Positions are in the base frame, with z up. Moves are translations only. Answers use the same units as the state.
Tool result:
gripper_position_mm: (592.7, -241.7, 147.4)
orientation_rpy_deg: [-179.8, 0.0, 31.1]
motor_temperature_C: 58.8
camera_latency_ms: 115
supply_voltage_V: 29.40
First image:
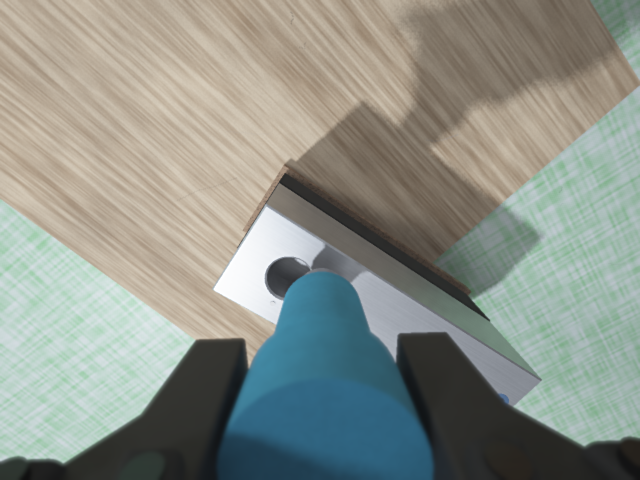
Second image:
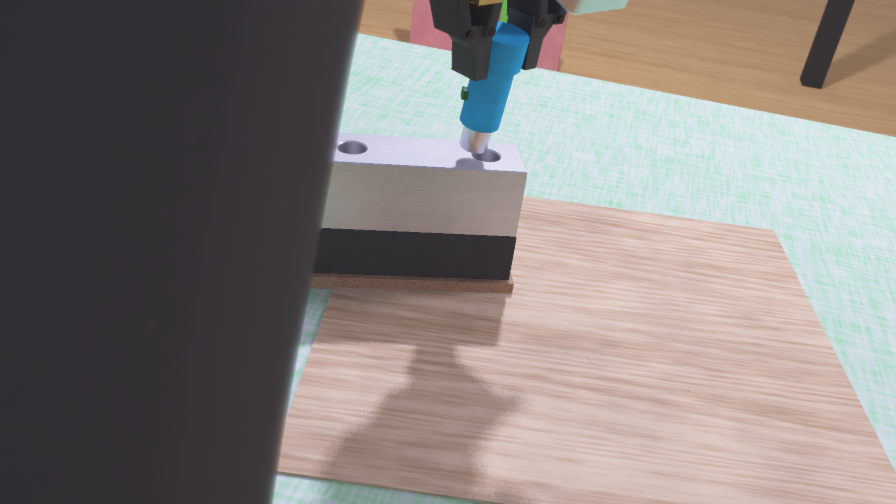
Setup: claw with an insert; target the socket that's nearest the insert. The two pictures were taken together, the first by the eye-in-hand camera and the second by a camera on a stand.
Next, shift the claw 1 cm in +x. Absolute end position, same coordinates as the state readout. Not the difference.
(602.7, -241.7, 147.4)
